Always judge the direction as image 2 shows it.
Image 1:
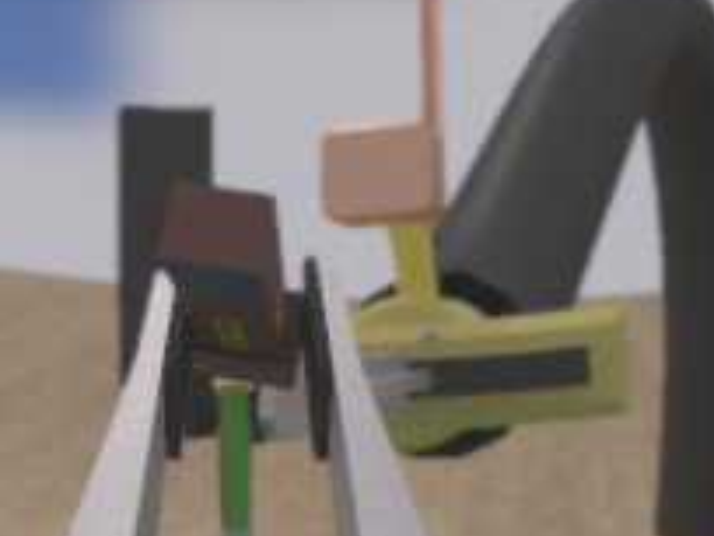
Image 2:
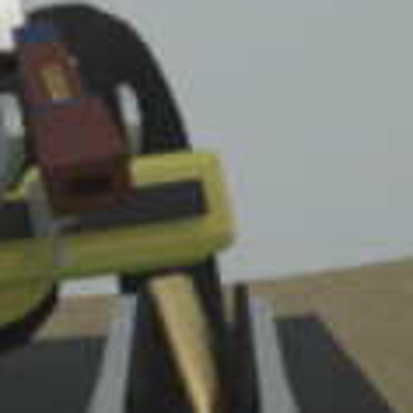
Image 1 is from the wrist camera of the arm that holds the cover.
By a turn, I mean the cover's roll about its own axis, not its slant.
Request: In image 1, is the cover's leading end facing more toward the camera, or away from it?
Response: Away

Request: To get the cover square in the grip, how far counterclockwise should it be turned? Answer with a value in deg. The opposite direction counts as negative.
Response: -10.5

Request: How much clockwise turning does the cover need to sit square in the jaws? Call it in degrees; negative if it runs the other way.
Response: 10.5
